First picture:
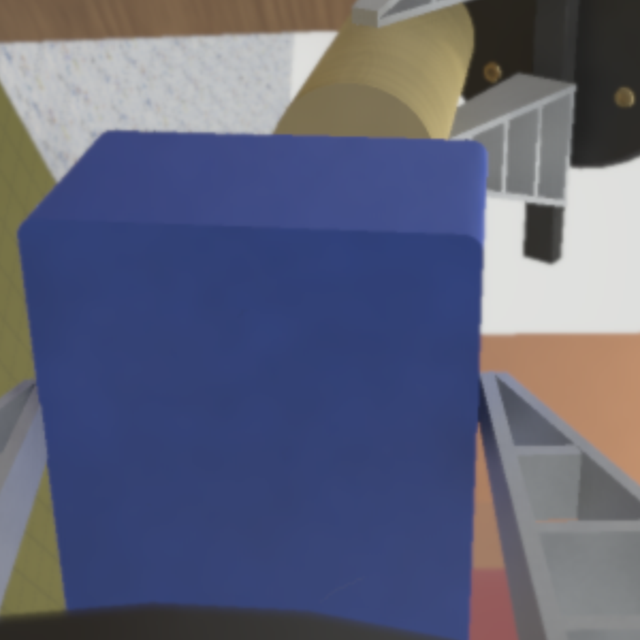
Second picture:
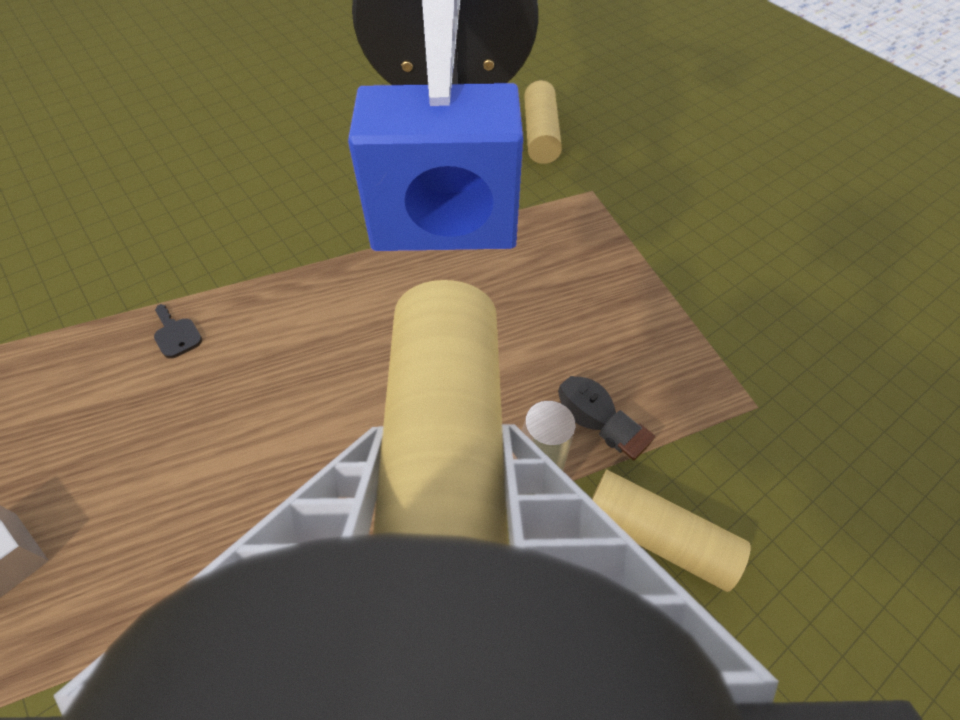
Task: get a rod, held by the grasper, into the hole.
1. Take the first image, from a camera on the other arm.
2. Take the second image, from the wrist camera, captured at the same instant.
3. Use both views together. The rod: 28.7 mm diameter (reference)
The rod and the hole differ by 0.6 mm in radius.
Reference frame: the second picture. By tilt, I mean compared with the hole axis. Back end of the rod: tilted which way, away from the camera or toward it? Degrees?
Toward the camera, 3°

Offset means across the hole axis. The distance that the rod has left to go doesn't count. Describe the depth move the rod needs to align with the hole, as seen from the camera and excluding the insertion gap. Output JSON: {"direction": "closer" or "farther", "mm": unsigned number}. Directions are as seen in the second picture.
{"direction": "farther", "mm": 3}

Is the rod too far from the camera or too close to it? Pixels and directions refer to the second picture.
Too close to the camera, by 3 mm.

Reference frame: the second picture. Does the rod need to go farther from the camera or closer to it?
Farther from the camera, by 3 mm.
